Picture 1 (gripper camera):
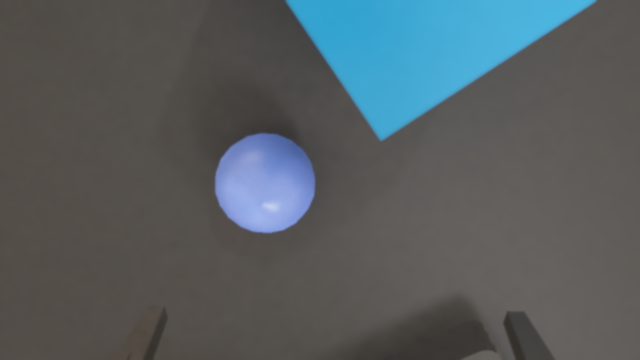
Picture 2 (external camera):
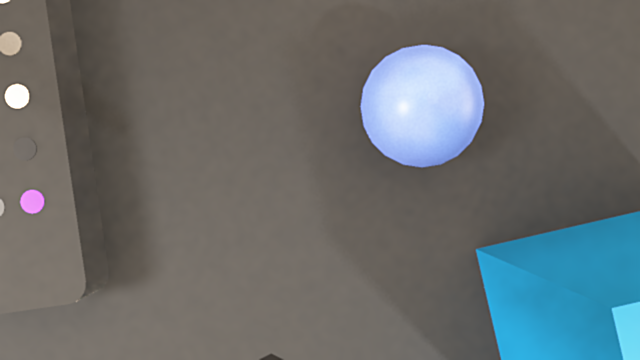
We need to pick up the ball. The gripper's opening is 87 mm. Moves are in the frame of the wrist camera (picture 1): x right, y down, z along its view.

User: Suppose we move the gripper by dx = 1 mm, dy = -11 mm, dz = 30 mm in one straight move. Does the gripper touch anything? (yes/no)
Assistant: no

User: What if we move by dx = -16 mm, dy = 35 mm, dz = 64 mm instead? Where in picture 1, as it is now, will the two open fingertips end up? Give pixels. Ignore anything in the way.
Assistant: (181, 352) and (397, 357)

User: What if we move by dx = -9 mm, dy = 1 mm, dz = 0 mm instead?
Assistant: (130, 317) and (468, 323)
